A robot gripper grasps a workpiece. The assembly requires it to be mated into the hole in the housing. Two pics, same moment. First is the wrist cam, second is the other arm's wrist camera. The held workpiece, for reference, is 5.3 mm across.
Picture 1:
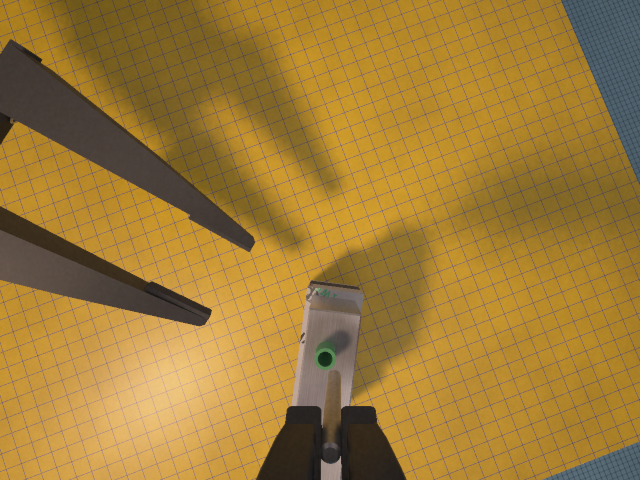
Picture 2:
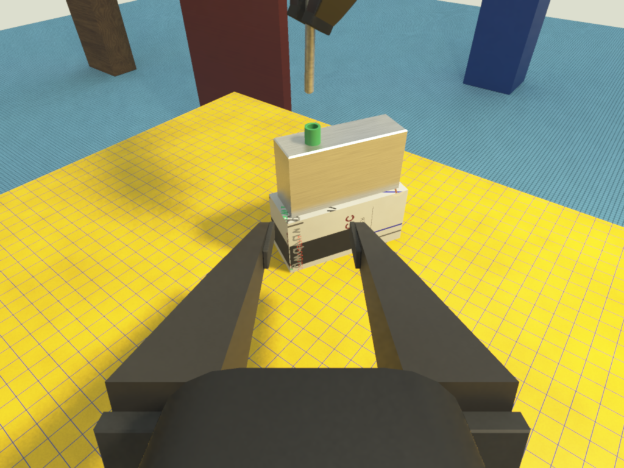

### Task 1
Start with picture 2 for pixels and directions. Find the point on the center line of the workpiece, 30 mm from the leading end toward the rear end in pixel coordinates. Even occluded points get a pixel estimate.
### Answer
[310, 34]
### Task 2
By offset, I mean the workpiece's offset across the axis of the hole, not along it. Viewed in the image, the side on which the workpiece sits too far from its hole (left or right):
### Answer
Left
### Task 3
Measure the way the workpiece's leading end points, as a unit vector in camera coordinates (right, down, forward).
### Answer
[-0.02, 0.74, 0.67]
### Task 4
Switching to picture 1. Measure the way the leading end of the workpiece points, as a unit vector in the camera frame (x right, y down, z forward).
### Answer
[0.03, 0.03, 1.00]
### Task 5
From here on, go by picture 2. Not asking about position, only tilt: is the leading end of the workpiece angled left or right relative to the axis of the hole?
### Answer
left
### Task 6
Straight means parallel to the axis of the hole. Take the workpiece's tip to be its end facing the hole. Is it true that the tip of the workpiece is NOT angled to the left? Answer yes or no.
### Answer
no
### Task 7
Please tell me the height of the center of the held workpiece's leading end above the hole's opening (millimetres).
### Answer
18.7 mm
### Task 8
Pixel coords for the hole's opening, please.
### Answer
[312, 126]
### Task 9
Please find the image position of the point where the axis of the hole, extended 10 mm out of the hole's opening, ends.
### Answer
[312, 109]
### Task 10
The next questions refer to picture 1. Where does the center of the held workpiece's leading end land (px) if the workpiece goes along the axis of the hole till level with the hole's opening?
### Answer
[333, 359]
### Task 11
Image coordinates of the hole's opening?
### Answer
[325, 359]
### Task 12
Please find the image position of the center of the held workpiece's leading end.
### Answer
[334, 375]
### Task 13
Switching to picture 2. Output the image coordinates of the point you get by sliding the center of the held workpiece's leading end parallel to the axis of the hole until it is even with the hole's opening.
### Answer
[309, 123]
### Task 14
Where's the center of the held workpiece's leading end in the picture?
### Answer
[309, 92]
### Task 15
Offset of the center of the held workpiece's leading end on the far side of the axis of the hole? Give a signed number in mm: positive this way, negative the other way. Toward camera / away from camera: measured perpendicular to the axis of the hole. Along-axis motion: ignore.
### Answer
3.4
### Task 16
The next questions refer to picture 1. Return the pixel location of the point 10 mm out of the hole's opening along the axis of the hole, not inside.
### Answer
[324, 367]
